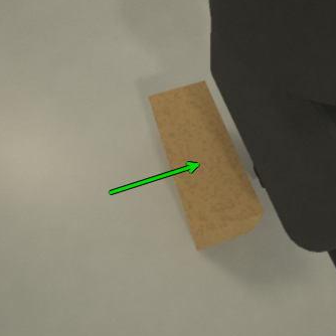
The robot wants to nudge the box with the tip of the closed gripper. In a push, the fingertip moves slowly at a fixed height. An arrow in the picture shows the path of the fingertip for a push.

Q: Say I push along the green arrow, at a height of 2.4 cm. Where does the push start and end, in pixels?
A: From (110, 192) to (196, 164)

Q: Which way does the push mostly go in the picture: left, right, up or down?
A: right

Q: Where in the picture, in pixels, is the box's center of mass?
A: (201, 165)

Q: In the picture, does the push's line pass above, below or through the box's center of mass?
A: Through it

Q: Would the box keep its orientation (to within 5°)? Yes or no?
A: Yes
